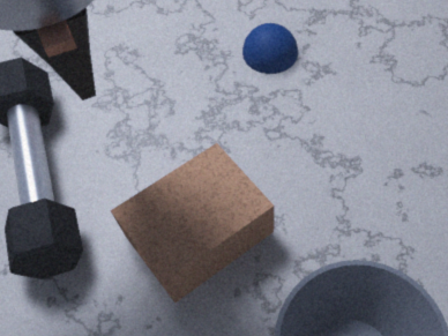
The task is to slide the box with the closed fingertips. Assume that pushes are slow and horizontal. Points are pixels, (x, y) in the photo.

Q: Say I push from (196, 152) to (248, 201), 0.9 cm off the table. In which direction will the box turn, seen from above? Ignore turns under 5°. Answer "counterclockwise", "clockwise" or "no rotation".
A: clockwise
